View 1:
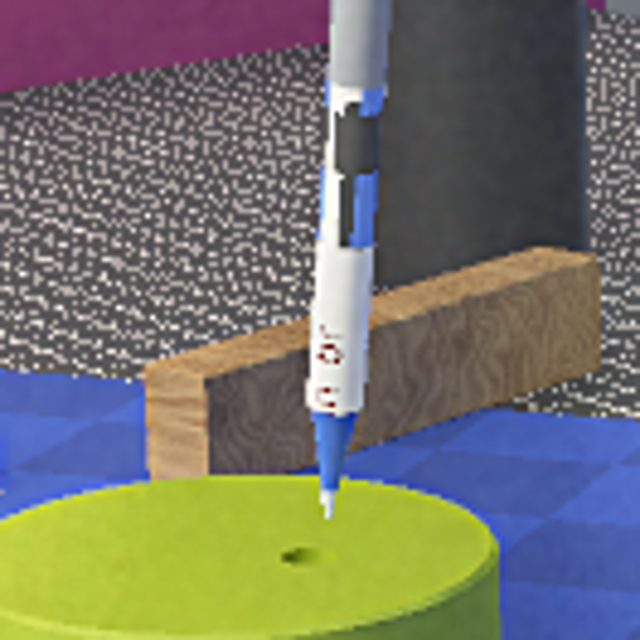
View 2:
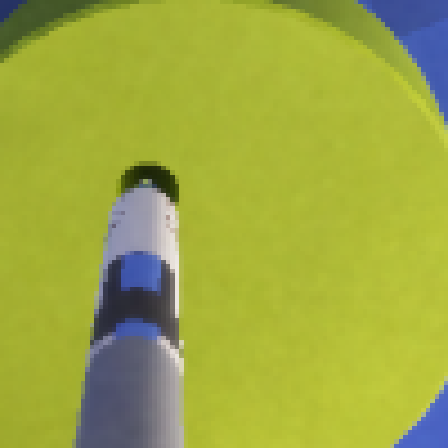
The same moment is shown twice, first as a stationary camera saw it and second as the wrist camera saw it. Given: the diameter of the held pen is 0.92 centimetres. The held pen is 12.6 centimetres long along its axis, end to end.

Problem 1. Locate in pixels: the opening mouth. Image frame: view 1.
(309, 556)
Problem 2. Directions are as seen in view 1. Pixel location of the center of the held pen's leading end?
(328, 517)
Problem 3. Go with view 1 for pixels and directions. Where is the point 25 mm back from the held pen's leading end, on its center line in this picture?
(337, 381)
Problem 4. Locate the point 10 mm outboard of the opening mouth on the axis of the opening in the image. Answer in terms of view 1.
(306, 499)
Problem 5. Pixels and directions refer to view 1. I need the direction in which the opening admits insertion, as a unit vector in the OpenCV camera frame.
[0.02, 0.94, 0.35]
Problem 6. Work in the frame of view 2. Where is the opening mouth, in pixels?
(148, 191)
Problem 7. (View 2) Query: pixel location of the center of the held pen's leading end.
(145, 182)
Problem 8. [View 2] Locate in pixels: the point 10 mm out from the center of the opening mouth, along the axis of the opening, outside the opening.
(144, 220)
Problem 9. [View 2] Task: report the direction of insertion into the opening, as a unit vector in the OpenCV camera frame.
[0.00, -0.23, 0.97]
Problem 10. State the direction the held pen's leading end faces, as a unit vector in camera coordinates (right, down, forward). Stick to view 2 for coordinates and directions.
[-0.04, -0.05, 1.00]
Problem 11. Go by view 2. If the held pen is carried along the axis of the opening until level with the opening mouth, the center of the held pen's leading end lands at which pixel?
(148, 161)
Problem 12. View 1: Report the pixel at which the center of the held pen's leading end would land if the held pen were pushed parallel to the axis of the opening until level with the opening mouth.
(330, 562)
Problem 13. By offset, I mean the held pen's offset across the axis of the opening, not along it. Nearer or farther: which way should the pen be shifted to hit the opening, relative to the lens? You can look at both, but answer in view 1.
Farther
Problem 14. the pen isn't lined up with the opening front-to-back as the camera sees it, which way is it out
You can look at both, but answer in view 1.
forward, toward the camera
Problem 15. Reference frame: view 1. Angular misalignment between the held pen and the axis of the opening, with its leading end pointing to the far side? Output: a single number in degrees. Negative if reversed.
9
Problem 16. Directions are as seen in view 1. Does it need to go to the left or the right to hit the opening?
left
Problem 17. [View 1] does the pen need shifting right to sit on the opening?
no
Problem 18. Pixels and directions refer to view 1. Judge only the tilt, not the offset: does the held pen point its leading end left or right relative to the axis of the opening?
Left
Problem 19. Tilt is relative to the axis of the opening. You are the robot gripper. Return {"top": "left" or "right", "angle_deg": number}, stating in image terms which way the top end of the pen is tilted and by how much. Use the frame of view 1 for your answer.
{"top": "right", "angle_deg": 5}
